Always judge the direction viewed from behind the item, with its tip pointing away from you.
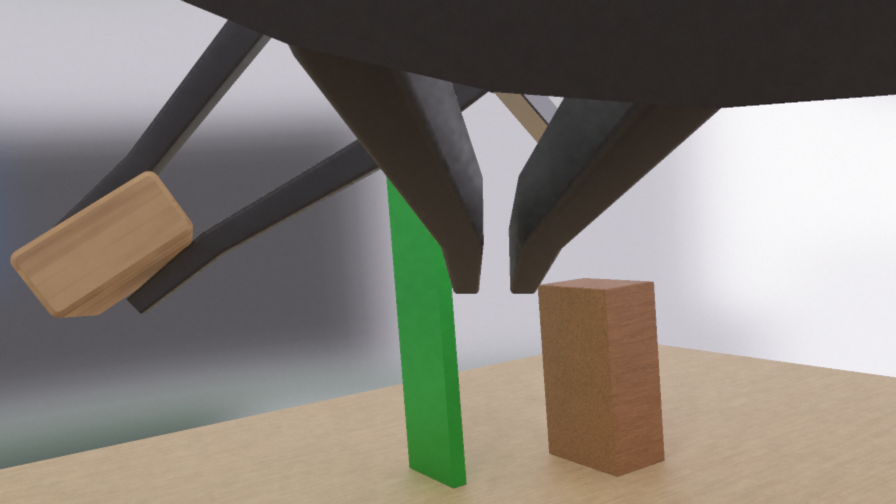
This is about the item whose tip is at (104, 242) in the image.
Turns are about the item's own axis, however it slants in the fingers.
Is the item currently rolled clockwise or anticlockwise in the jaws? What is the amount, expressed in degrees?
8° anticlockwise
